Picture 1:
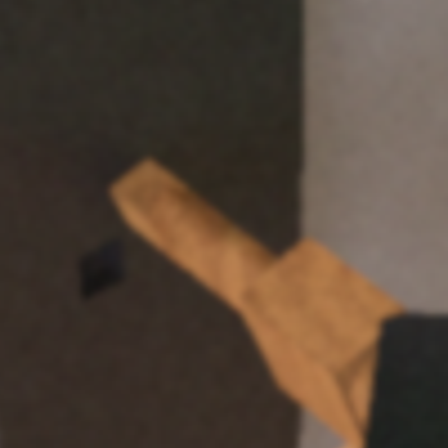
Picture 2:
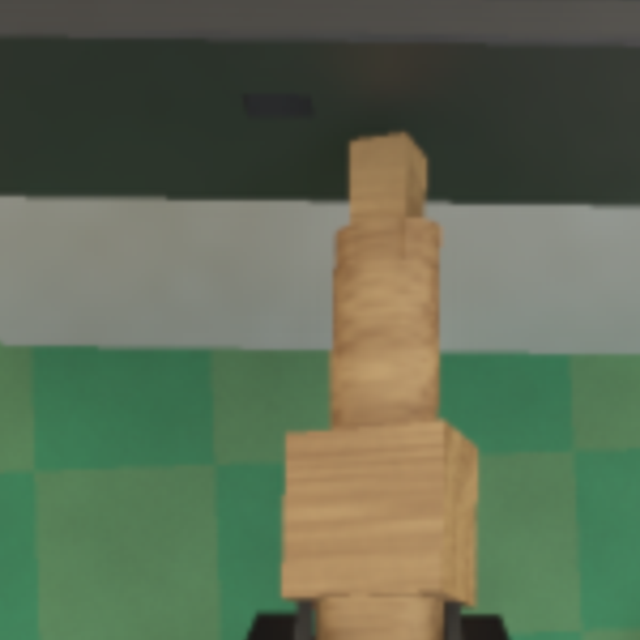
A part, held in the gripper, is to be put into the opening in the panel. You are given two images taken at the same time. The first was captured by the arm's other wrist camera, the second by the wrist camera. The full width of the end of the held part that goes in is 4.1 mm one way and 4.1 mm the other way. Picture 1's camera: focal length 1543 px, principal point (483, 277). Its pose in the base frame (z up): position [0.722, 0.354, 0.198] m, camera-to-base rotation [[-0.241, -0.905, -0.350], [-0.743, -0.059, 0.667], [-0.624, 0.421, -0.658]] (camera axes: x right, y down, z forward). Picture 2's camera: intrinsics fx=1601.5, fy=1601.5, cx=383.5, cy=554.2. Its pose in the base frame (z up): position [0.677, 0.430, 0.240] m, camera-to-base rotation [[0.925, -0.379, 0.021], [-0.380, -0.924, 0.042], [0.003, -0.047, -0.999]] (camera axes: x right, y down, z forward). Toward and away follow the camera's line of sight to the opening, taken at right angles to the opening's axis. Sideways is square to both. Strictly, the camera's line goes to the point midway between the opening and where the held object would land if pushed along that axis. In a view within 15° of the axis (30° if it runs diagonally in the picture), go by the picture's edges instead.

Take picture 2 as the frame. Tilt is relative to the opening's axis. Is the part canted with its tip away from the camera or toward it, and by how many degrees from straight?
Tip away from the camera, 8°
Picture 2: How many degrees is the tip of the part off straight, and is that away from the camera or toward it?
8°, away from the camera
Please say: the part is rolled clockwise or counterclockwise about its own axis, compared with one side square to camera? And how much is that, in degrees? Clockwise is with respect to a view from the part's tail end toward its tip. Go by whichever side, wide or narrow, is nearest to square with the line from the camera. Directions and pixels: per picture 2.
Unclear from this view: probably between 7 degrees counterclockwise and 41 degrees counterclockwise. I'd look again from closer, or from another side.
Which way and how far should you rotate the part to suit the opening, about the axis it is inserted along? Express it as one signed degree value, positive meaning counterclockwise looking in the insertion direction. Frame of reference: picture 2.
-21°
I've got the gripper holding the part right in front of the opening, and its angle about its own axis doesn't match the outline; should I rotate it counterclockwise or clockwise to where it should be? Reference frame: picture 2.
Rotate it 21° clockwise.
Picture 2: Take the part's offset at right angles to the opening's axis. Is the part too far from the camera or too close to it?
Too far from the camera, by 2.5 mm.
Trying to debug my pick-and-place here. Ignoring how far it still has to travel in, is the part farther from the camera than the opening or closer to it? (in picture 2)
Farther
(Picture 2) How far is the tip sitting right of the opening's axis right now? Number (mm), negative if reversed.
7.7
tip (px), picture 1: (137, 189)
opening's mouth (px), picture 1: (102, 268)
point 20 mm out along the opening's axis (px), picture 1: (268, 371)
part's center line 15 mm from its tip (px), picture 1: (244, 274)
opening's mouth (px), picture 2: (278, 105)
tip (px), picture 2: (388, 148)
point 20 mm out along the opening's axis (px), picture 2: (273, 394)
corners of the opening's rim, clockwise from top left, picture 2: (241, 94), (311, 95), (313, 117), (247, 116)
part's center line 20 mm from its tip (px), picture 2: (383, 422)
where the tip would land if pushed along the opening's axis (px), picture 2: (389, 120)
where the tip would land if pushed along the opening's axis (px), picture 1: (121, 180)
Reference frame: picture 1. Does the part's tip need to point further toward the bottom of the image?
Yes
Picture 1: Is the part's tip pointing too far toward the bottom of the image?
No
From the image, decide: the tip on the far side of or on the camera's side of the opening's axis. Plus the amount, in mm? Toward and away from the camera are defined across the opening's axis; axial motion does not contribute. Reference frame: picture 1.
3.8 mm to the camera's side
